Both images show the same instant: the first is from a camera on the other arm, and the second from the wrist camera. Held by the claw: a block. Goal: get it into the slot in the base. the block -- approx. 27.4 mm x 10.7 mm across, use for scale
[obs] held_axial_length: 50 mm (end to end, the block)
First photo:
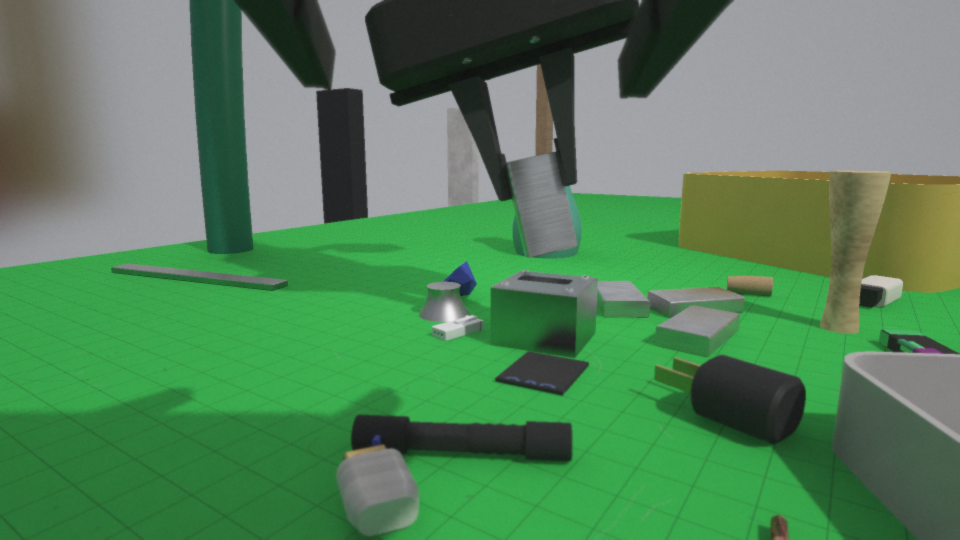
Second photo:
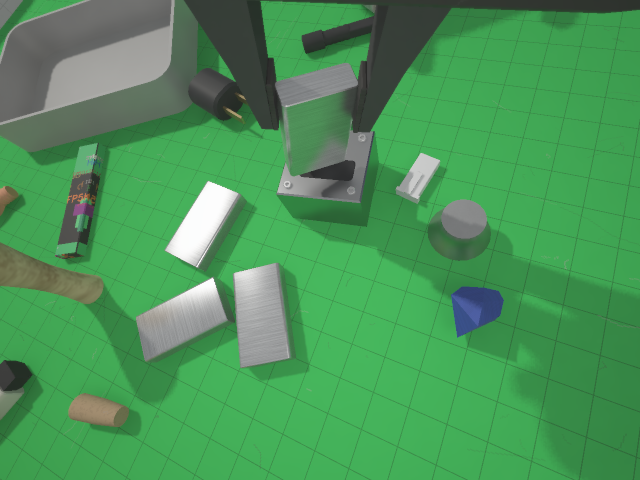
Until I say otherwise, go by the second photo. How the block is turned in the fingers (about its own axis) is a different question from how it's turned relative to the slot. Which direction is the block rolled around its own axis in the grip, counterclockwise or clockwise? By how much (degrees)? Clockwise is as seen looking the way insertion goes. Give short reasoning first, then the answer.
Across its tip, its midline runs from (287, 167) to (342, 151)
Square in the fingers, that would run from (286, 158) to (344, 160)
So it's rolled about 21° counterclockwise
Answer: 21 deg counterclockwise
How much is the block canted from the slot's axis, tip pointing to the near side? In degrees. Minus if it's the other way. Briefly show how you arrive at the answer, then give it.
Tip at (315, 159)
50 mm back along its center line: (316, 84)
If it were straight, that would be at (281, 78)
The difference has a component of 15.7 px to the near side
At about 2.2 px/mm, that's 15.7 / 2.2 = 7.1 mm
Its top leans asin(7.1 / 50) = 8° that way, so its tip points to the far side
Answer: -8
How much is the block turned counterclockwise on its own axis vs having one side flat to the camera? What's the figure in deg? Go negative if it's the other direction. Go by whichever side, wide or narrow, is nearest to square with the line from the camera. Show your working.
Across its tip, its midline runs from (287, 167) to (342, 151)
Square to the camera, that would run from (286, 158) to (344, 160)
So it's rolled about 20° counterclockwise
Answer: 20
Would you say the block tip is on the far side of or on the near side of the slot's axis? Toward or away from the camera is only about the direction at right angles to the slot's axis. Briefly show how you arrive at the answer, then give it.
The second photo: tip at (315, 159), slot at (327, 168)
The first photo: tip at (551, 251), slot at (544, 279)
Let g be the gap along the axis, d the offset away from the second photo's camera, and s the offset to the right in the second photo
s ≈ -3.6 mm
In the second photo it looks 6.1 mm out along the axis: 0.55 g + 0.83 d + 0.01 s = 6.1
In the first photo it looks 14.8 mm out along the axis: 0.97 g - 0.22 d - 0.05 s = 14.8
Solving: g = 14.6 mm, d = -2.3 mm
Answer: near side
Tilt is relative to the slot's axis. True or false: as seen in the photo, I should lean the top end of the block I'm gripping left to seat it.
True
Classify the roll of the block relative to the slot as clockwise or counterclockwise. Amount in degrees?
32 deg counterclockwise
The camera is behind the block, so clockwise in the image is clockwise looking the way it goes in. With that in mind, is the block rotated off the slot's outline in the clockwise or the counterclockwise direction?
It's rotated off in the counterclockwise direction.
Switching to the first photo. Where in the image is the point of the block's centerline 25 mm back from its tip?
(541, 205)
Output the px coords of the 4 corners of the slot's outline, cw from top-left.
(515, 279), (523, 275), (574, 280), (567, 284)
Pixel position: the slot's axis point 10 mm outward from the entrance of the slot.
(545, 261)
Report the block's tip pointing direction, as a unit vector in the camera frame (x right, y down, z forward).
[0.22, 0.97, 0.08]
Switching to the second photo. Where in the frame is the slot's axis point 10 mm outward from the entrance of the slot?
(322, 158)
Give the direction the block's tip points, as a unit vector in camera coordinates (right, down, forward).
[-0.02, 0.28, 0.96]
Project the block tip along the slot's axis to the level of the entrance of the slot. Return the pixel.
(321, 175)
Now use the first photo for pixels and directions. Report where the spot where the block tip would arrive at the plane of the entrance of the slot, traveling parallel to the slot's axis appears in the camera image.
(550, 278)
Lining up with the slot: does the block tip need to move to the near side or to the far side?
near side
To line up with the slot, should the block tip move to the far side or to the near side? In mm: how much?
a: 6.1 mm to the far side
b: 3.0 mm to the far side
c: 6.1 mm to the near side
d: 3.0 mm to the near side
d
